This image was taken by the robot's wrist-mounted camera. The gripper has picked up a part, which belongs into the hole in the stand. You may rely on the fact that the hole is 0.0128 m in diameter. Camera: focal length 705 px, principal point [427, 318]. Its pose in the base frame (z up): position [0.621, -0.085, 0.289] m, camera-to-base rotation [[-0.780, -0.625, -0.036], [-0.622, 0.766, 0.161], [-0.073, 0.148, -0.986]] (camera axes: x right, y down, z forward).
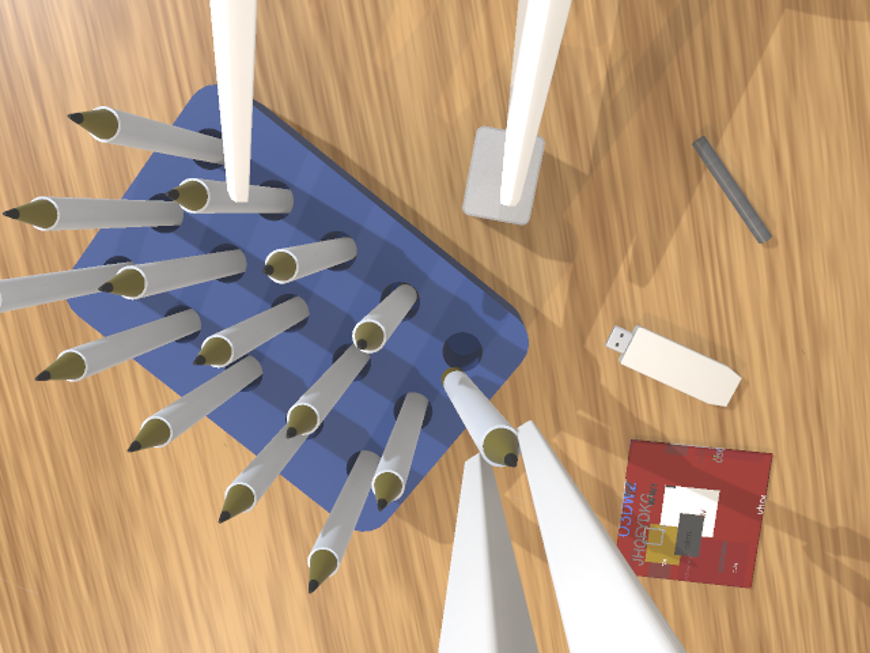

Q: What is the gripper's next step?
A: Tilt the part's back end 8 deg to the left and 6 deg toward the bottom of the picture, pivoting on its leading end. Shift the part 3 mm to the right and 7 mm toward the top of the picture. Then push it straight in.
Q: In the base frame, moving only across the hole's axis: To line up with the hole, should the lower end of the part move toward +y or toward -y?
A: -y
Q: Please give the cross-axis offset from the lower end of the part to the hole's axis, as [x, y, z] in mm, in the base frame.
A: [2.6, -7.3, 0.0]
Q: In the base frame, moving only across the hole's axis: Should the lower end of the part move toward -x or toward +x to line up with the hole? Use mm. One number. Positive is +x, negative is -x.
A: 3
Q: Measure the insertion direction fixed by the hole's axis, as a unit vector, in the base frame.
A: [0.00, 0.00, -1.00]
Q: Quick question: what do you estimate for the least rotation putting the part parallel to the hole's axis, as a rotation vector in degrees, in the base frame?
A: [-9, 3, 0]
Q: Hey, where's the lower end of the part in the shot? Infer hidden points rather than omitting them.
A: [453, 379]
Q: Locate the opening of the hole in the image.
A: [462, 351]
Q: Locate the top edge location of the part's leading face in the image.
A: [453, 369]
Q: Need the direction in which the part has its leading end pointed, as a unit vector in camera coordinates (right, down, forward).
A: [-0.06, -0.05, 1.00]
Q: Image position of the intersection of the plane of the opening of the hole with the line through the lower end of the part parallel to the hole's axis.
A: [454, 374]
